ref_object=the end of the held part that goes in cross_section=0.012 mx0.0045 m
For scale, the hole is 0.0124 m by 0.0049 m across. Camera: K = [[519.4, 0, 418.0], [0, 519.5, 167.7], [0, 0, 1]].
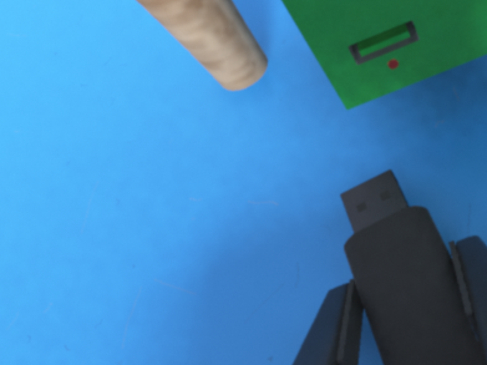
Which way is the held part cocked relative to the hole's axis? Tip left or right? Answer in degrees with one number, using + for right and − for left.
-6.6

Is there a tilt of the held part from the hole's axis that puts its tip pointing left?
Yes

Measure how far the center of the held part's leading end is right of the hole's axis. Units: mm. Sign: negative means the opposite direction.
-10.8

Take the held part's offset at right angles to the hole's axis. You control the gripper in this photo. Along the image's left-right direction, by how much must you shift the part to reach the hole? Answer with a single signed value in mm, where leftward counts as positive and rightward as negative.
-10.8 mm

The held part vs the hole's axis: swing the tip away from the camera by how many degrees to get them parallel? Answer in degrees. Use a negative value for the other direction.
-1.4

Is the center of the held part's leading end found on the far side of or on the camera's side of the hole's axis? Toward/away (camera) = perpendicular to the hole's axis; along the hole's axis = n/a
Far side

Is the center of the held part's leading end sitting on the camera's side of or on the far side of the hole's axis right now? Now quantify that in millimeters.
28.4 mm to the far side
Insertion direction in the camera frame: [-0.26, -0.76, 0.59]
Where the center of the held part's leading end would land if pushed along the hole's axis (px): (360, 155)
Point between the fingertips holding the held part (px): (406, 270)
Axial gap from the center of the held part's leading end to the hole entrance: 8.8 mm
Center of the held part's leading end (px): (368, 186)
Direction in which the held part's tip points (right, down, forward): [-0.36, -0.71, 0.60]
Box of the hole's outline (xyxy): [347, 19, 419, 65]

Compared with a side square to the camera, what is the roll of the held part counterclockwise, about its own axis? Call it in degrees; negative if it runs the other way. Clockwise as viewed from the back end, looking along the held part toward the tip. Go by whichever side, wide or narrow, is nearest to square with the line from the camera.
6.8

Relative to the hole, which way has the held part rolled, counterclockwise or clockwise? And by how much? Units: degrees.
0.0°
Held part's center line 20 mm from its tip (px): (400, 263)
